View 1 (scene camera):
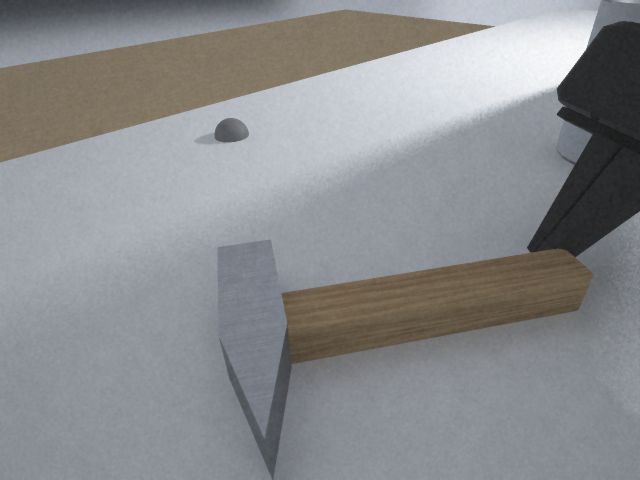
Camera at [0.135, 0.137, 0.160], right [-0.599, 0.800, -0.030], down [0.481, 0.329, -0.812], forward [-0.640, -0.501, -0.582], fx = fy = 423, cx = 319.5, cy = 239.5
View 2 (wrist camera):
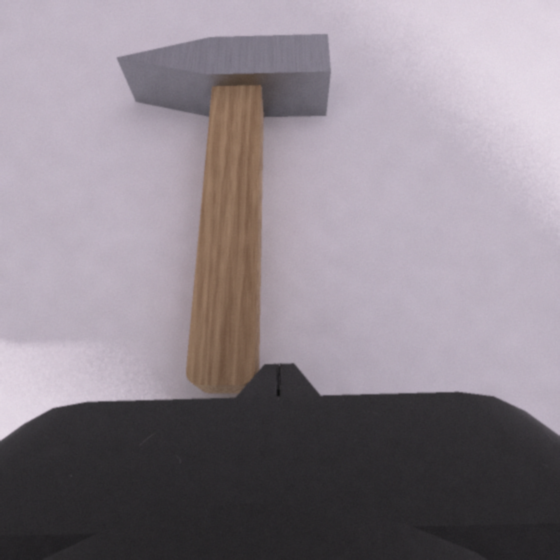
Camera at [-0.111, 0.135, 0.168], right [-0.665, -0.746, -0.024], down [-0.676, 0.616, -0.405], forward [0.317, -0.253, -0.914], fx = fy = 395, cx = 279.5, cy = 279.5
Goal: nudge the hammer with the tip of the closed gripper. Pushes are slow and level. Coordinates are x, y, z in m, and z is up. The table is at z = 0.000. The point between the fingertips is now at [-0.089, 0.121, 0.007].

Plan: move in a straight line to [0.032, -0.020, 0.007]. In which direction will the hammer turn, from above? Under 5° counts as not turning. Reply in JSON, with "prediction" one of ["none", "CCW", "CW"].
{"prediction": "CCW"}

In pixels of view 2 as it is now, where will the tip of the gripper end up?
[322, 62]

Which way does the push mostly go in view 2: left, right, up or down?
up

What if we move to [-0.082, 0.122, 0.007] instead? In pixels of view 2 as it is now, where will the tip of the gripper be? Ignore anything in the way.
[266, 371]
